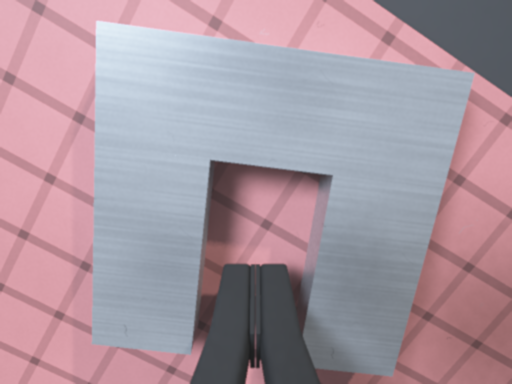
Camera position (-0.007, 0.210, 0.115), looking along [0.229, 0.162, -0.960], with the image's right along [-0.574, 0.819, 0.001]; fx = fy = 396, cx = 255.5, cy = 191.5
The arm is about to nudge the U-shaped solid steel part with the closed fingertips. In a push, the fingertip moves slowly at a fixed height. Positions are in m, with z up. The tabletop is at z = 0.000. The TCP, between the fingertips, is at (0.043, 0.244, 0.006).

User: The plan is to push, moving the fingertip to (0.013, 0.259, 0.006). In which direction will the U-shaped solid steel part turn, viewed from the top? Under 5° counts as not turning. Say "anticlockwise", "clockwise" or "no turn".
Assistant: anticlockwise

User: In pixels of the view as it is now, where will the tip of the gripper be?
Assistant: (353, 234)

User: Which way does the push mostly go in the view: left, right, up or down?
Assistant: right
